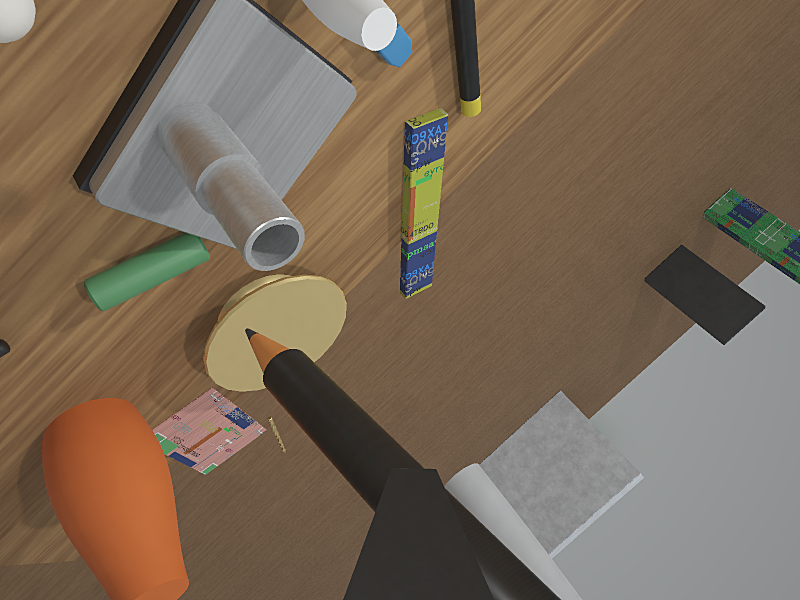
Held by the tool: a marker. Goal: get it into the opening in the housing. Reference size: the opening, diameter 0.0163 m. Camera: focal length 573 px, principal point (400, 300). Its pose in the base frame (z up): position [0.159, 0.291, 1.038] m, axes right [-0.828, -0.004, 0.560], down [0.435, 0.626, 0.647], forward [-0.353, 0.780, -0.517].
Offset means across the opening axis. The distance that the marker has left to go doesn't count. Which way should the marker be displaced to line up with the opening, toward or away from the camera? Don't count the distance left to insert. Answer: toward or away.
away
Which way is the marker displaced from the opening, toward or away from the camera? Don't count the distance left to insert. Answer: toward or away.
toward
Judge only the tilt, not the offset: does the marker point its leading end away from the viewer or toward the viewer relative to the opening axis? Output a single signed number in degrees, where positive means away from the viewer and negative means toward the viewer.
14
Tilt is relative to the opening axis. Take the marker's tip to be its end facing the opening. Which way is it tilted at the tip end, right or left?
left
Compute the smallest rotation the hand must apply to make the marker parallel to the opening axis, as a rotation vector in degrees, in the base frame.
[-15, 5, 0]
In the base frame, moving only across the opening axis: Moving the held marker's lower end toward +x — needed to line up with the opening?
no
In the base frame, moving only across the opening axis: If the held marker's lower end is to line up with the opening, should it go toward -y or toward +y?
+y
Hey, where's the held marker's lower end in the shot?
(247, 330)
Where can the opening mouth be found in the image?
(275, 245)
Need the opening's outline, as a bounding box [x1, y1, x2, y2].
[251, 224, 299, 266]
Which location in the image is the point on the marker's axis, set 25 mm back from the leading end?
(298, 383)
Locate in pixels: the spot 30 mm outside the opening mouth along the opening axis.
(322, 308)
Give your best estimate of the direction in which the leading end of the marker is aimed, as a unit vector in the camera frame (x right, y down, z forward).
[-0.61, -0.42, 0.67]
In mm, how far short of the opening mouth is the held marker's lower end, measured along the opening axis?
37.9 mm
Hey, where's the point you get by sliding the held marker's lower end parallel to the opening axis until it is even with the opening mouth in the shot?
(189, 237)
